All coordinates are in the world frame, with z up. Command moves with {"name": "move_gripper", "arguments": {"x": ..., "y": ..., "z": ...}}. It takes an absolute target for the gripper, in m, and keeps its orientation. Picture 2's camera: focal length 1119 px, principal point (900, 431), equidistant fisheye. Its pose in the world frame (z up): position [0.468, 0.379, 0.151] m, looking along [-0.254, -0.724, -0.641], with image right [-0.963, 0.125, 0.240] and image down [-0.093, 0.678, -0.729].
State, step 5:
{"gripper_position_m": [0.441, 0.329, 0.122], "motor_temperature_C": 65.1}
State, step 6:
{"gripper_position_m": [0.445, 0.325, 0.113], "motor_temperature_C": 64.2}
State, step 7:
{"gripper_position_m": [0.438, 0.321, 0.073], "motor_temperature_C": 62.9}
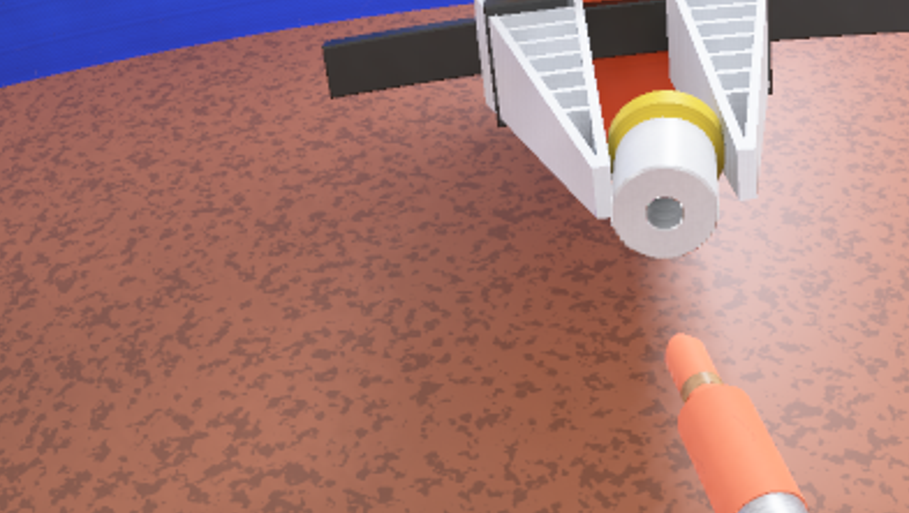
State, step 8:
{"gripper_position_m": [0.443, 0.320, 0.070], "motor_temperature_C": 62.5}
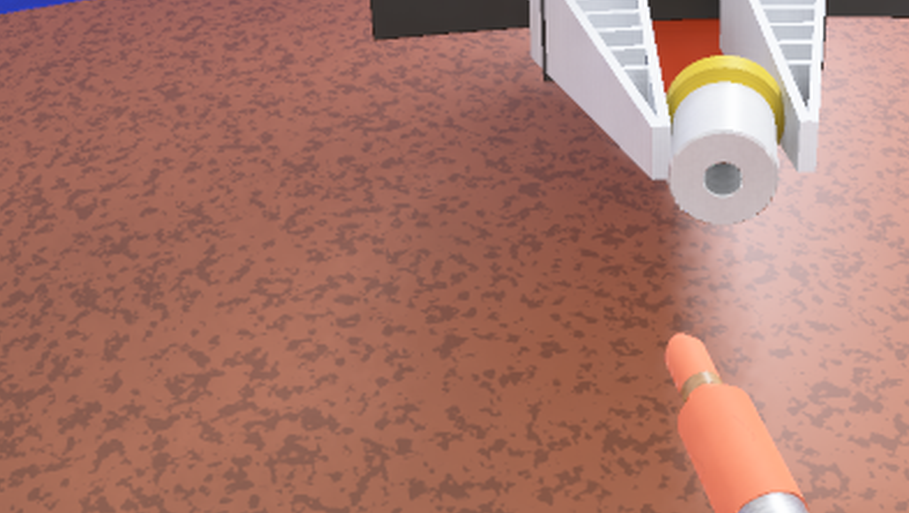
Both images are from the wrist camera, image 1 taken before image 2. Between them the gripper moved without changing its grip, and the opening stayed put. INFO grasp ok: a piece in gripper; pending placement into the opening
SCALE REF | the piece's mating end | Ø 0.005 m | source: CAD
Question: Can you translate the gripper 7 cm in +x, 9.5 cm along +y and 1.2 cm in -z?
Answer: {"name": "move_gripper", "arguments": {"x": 0.513, "y": 0.415, "z": 0.058}}
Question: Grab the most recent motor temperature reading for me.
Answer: 62.5 C
